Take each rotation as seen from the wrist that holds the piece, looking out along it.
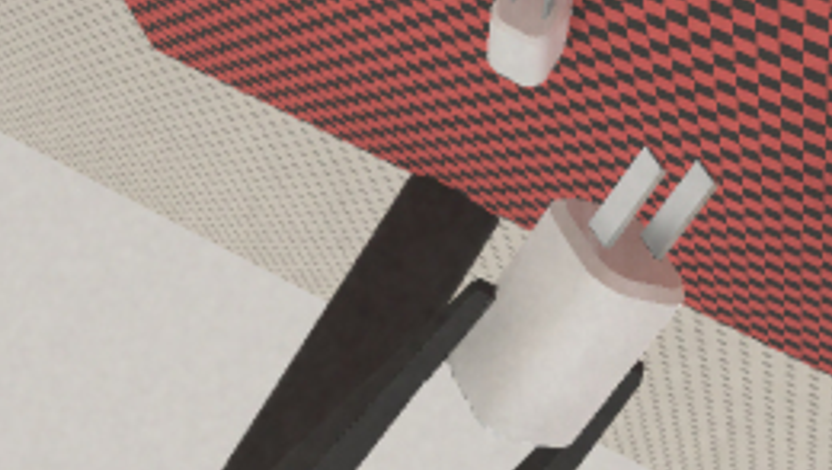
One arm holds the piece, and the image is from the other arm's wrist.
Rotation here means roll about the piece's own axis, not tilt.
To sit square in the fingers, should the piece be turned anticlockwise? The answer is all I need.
yes
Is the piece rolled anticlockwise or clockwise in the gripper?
clockwise
